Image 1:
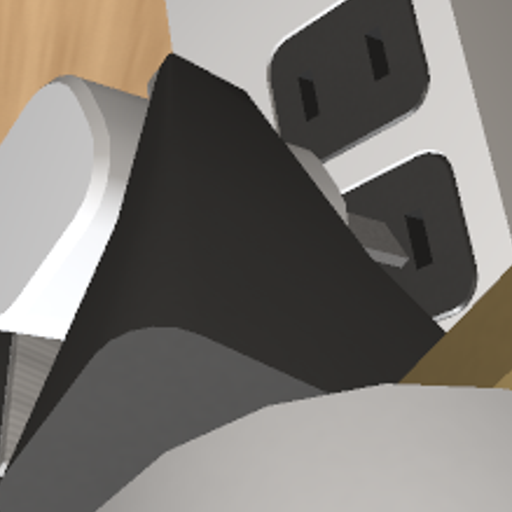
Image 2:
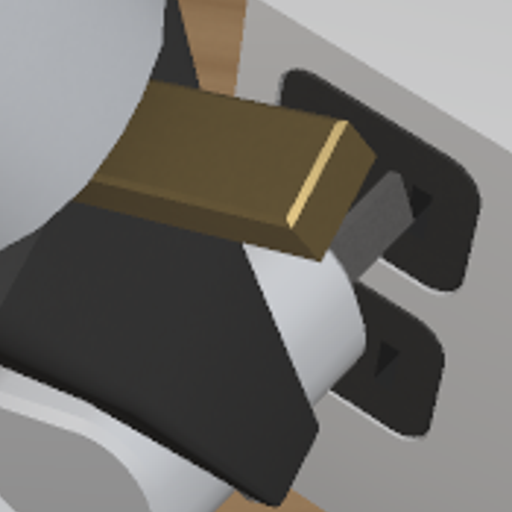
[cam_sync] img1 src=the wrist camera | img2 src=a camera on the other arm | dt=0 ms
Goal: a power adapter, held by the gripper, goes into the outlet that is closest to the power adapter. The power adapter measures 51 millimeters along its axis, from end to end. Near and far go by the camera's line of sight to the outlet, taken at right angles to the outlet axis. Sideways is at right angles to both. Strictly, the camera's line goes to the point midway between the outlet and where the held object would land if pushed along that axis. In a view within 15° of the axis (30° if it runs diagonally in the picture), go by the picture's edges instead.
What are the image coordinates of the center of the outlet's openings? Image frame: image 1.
(379, 256)
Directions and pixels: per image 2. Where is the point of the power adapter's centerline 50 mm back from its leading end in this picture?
(65, 479)
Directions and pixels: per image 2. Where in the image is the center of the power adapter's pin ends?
(357, 182)
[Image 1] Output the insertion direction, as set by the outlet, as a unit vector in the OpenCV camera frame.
[0.79, 0.17, 0.59]
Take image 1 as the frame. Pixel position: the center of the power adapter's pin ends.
(363, 280)
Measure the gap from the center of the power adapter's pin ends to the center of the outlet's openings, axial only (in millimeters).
4 mm
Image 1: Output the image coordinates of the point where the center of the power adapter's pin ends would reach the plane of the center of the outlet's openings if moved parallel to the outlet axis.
(383, 284)
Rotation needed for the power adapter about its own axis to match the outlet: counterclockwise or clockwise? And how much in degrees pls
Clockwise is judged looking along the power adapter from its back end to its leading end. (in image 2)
clockwise, 24°
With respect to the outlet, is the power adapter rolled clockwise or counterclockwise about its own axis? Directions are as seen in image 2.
counterclockwise
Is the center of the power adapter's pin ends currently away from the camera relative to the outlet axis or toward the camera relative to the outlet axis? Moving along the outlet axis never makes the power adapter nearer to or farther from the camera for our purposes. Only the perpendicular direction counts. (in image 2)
toward
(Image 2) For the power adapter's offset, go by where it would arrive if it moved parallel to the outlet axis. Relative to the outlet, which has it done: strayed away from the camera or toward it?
toward
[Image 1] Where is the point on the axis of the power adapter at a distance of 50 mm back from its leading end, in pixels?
(26, 201)
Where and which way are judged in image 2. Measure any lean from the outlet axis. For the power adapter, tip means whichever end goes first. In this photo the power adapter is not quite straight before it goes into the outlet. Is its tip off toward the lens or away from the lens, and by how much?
Toward the lens, 2°
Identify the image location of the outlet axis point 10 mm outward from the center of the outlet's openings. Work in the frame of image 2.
(317, 236)
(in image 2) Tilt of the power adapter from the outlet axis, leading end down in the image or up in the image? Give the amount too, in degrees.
up, 1°
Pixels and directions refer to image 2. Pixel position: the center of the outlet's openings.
(370, 183)
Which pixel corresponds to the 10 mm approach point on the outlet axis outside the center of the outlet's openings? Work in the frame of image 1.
(326, 244)
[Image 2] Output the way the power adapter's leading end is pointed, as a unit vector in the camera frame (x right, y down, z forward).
[0.60, -0.63, 0.49]
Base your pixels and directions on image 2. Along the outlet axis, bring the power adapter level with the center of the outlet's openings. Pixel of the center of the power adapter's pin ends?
(377, 162)
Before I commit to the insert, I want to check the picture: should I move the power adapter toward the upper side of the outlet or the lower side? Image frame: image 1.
Move it toward the upper side in the picture.
